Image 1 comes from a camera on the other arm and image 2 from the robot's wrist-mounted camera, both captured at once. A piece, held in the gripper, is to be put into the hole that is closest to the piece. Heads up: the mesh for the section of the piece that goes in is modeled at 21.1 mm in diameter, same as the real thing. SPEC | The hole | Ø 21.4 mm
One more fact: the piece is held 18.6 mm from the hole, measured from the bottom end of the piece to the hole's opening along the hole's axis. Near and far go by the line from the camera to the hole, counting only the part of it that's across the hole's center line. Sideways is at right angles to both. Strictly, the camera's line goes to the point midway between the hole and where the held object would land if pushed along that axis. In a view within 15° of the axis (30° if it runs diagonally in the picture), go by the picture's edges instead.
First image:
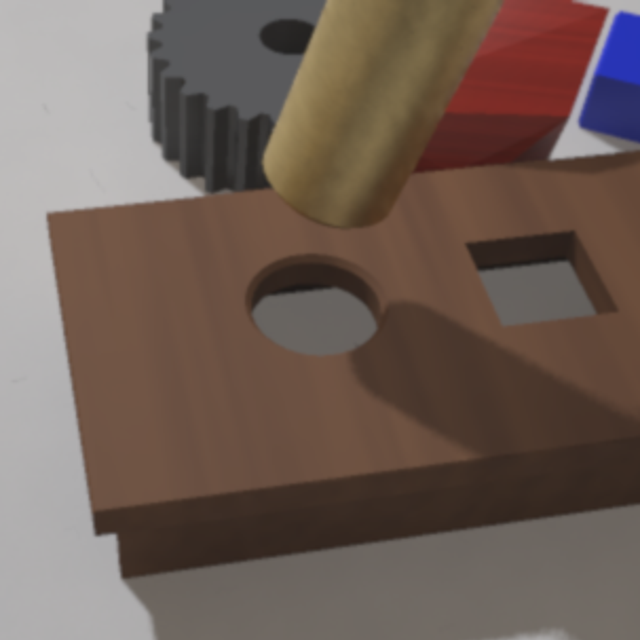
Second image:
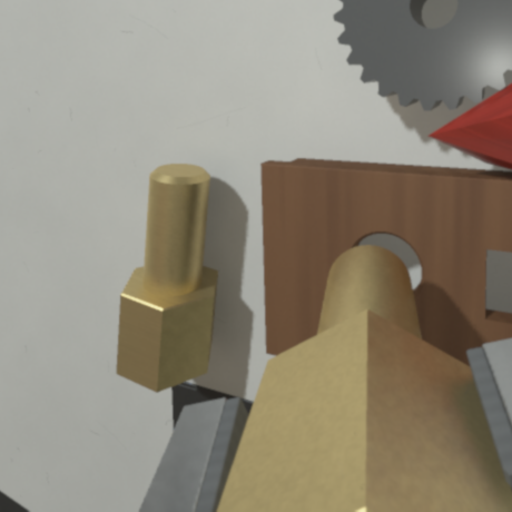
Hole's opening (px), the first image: (316, 302)
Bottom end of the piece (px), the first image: (324, 190)
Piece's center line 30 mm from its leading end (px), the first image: (407, 13)
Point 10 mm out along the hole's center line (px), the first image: (322, 256)
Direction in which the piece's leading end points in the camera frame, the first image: [-0.29, 0.58, 0.76]
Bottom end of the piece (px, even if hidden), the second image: (369, 280)
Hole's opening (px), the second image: (384, 269)
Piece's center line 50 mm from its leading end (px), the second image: (368, 451)
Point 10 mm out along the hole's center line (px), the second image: (375, 285)
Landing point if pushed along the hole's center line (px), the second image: (386, 253)
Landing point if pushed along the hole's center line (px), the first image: (312, 280)
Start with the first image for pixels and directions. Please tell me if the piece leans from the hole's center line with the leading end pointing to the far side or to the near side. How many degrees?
Near side, 3.5°
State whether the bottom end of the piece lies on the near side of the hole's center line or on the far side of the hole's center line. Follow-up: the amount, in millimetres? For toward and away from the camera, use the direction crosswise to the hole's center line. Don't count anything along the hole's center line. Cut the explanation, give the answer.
Far side, 5.1 mm
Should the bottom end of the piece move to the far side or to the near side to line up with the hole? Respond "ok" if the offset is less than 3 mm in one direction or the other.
Near side
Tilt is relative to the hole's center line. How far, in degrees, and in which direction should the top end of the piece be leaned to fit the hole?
15.5° to the left
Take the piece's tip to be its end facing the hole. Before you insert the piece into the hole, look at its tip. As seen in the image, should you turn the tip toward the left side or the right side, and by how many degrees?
The right side, 15.5 degrees
